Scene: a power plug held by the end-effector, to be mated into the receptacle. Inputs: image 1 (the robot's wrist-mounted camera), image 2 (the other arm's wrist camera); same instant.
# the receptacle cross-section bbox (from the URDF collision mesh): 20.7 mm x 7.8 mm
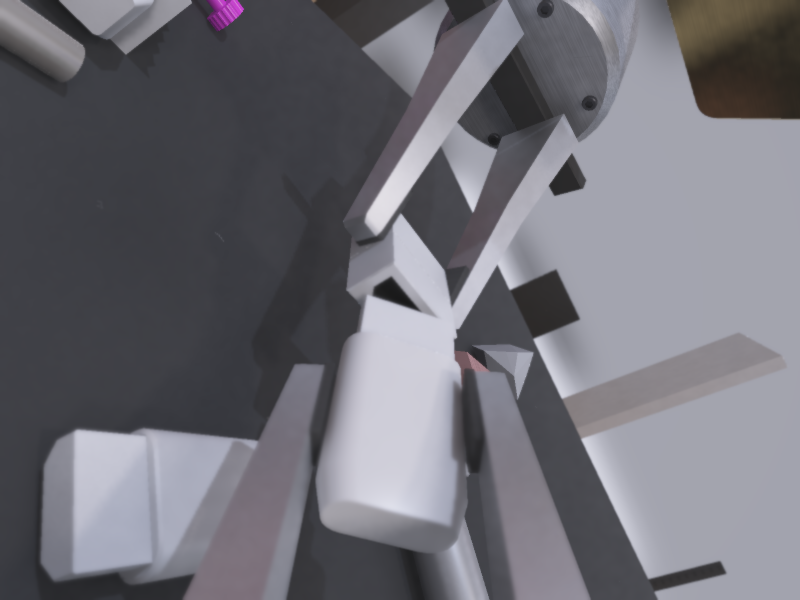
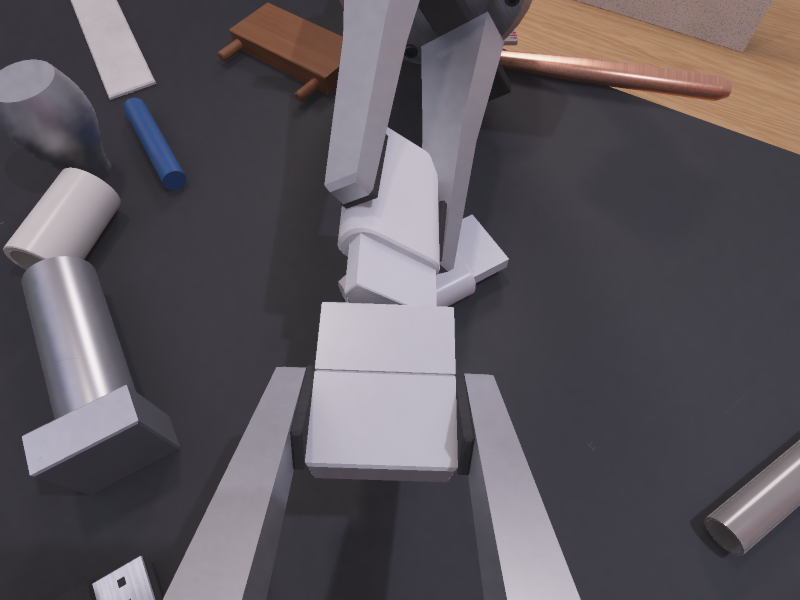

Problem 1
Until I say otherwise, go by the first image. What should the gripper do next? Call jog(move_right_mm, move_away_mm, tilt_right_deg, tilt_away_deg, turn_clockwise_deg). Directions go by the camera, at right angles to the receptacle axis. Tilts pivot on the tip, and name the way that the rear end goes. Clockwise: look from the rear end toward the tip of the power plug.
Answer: jog(-0.2, 0.1, 5, -3, 35)

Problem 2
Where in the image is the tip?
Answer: (404, 320)

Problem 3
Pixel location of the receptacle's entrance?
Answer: (403, 315)

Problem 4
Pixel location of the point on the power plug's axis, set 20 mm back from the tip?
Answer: (399, 386)

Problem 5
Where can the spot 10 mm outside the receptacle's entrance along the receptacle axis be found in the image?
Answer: (405, 343)

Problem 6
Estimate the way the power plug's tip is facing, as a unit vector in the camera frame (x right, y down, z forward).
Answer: [0.05, -0.61, 0.79]

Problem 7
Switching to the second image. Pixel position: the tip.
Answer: (387, 309)

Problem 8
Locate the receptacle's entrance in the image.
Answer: (387, 317)

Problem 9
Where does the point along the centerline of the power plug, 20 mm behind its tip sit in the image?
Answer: (391, 235)

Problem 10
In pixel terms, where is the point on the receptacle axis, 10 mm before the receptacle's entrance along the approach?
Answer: (389, 275)

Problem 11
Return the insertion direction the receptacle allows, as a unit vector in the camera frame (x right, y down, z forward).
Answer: [-0.03, 0.88, -0.46]

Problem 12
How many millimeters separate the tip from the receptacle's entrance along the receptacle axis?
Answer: 1.8 mm

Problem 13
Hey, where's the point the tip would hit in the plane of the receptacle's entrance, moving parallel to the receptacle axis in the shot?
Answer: (387, 317)

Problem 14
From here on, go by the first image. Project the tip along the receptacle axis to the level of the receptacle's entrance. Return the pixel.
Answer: (404, 315)
